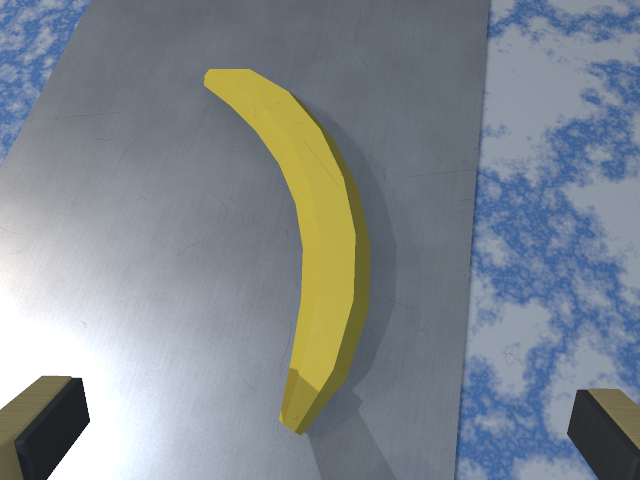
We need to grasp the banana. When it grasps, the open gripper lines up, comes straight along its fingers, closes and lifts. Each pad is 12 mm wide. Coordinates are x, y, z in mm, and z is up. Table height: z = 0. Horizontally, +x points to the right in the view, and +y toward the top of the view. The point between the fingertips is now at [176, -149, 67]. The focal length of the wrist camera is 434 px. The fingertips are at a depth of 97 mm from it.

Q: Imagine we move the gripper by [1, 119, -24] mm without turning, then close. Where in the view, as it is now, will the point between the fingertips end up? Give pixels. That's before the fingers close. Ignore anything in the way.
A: [326, 68]

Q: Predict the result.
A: The fingers miss it, and close on air.

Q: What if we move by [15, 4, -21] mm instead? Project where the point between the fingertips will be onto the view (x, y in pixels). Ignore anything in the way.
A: [382, 389]

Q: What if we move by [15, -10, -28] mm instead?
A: [382, 444]

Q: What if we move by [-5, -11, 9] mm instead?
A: [301, 463]

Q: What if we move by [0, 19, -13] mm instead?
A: [325, 329]

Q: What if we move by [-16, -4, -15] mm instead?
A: [263, 424]

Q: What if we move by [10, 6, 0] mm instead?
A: [369, 377]
